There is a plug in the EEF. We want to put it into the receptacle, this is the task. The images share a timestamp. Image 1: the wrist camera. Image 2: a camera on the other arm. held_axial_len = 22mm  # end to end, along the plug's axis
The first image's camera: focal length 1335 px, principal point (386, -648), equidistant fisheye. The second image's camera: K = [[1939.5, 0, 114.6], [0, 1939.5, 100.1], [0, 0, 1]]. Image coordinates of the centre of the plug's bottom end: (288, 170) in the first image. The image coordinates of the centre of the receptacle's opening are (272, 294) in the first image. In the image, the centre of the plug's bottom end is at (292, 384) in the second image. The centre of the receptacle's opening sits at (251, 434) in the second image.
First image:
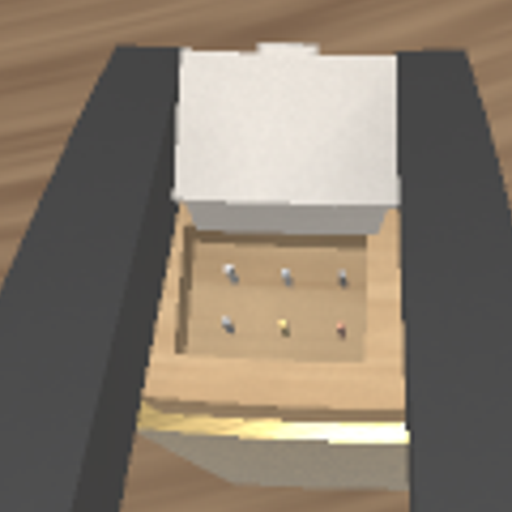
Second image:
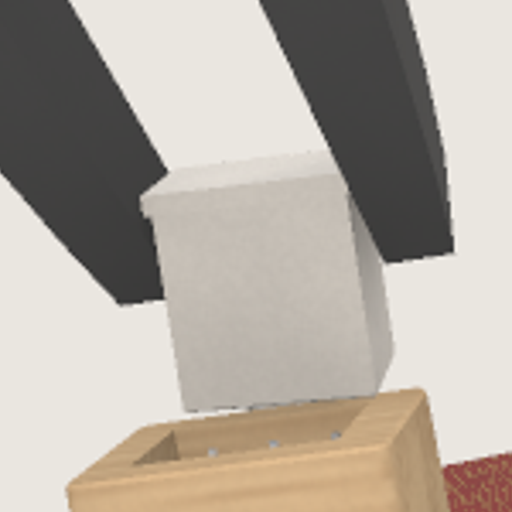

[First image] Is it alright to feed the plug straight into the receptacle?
No. Swing the plug's top 3° to the left and 5° toward the top of the picture, pivoting on its lower end. Shift the plug 0.0013 m to the left and 0.0139 m toward the bottom of the picture. Then guide it straight in.

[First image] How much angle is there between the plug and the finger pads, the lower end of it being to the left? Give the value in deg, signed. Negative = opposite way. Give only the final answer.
3

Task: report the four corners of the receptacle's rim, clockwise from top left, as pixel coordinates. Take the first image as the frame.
(184, 223), (367, 231), (365, 363), (174, 354)

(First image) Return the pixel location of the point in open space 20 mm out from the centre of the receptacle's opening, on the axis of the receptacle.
(256, 253)

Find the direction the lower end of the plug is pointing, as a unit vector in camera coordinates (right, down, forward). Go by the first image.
[-0.06, 0.72, 0.69]

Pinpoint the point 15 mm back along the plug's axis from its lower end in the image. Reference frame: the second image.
(268, 236)

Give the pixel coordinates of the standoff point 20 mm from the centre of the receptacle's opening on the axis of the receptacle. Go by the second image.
(209, 220)

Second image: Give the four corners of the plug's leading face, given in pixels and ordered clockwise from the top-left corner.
(214, 372), (395, 355), (377, 397), (183, 414)

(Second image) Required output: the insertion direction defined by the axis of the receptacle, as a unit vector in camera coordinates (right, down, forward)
[0.19, 0.98, 0.00]

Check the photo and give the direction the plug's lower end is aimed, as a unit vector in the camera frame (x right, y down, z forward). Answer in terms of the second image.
[0.16, 0.98, 0.11]

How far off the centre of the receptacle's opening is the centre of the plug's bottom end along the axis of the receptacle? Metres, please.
0.0017 m

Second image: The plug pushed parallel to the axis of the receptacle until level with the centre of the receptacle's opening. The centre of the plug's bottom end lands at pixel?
(295, 401)

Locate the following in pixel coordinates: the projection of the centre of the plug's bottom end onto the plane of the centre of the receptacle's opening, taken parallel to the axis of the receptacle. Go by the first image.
(289, 175)

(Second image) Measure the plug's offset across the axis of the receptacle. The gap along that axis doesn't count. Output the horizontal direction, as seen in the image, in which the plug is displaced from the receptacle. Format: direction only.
right

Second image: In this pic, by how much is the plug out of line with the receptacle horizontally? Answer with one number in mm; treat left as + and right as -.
-4.7 mm
